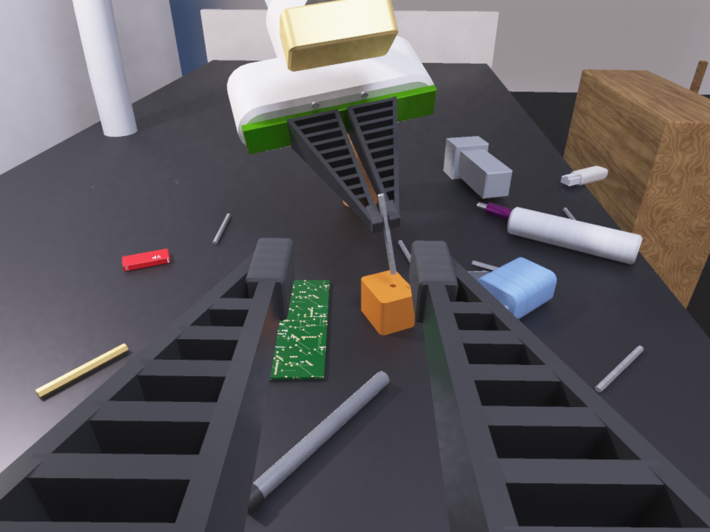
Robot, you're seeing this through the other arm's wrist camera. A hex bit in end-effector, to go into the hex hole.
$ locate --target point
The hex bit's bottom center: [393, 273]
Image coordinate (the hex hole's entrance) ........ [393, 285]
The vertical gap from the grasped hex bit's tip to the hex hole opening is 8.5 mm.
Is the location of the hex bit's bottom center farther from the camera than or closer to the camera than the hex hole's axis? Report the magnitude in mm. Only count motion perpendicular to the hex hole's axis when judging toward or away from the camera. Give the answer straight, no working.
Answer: 0.2 mm farther

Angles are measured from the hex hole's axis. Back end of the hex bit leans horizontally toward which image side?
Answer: Left

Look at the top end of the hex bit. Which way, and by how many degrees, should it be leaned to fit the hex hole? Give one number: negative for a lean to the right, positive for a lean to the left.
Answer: -10.2°

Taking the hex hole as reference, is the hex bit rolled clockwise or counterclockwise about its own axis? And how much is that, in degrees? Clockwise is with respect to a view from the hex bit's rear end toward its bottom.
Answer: Unclear from this view: somewhere between 26.0° clockwise and 41.0° counterclockwise. A closer look or another angle would help.

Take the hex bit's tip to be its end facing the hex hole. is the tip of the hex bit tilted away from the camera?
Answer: no

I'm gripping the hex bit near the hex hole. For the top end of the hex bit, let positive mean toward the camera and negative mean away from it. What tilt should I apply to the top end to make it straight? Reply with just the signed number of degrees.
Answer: 5.3

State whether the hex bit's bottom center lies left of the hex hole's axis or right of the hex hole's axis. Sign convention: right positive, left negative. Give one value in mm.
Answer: -0.1
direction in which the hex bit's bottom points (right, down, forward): [0.17, 0.89, 0.42]
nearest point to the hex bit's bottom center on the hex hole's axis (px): [393, 273]
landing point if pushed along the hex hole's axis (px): [393, 285]
